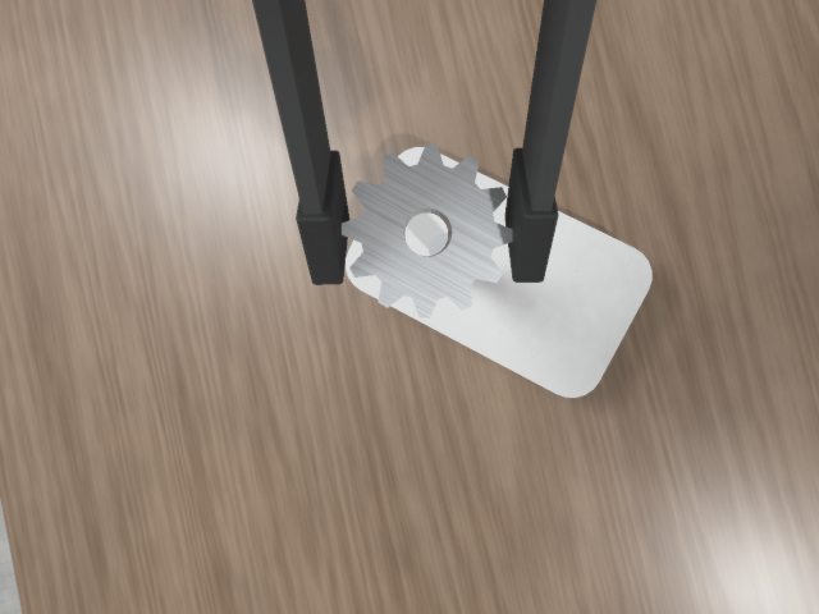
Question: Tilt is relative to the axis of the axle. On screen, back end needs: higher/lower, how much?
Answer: Higher, 7°
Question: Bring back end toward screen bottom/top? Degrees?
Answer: Toward screen top, 7°
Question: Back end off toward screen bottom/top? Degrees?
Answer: Toward screen bottom, 7°
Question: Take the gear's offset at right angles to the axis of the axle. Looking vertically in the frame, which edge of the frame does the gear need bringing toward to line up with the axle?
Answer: The top edge
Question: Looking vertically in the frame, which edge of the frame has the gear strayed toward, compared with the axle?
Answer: The bottom edge
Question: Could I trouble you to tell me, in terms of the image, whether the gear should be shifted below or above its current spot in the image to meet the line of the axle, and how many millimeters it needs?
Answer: Above, 1 mm
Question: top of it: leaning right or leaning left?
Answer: right
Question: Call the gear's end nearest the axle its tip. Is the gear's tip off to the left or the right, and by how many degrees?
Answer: The left, 9°
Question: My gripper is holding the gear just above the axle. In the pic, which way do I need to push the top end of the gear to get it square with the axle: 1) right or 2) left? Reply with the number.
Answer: 2
